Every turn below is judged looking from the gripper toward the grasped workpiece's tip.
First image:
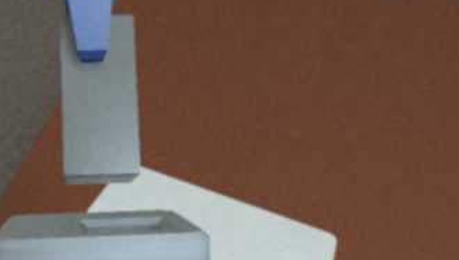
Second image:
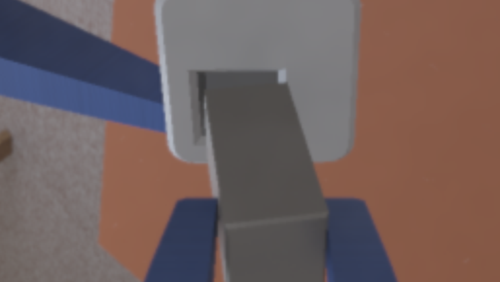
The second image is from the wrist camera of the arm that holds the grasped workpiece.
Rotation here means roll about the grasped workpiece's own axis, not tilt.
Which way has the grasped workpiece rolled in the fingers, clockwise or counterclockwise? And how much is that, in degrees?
0.0°
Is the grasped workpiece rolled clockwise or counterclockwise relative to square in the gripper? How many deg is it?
0.0°
